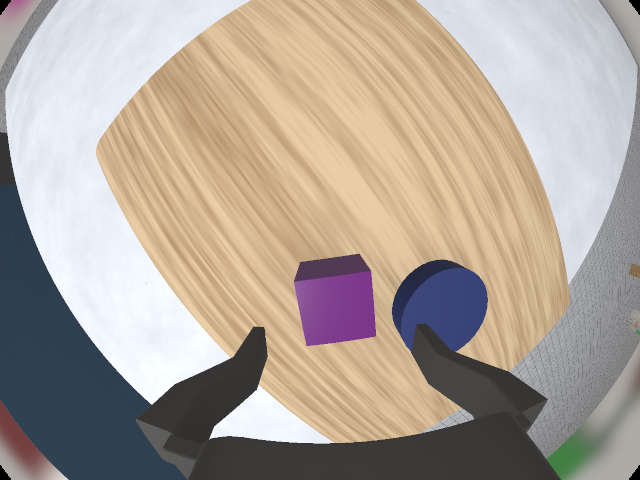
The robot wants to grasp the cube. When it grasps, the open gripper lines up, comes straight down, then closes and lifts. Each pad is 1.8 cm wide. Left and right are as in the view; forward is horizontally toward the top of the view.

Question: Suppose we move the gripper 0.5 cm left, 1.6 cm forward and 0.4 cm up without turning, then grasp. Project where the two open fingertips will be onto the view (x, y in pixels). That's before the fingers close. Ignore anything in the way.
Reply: (251, 317) and (411, 315)

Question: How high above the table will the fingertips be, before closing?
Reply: 4.4 cm

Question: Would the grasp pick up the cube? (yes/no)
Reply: no

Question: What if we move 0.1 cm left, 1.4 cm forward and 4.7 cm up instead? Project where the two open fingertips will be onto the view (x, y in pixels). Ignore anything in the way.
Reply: (229, 382) and (459, 374)

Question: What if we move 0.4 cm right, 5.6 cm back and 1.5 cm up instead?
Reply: (279, 431) and (408, 426)

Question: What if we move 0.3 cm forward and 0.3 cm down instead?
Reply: (266, 334) and (412, 331)
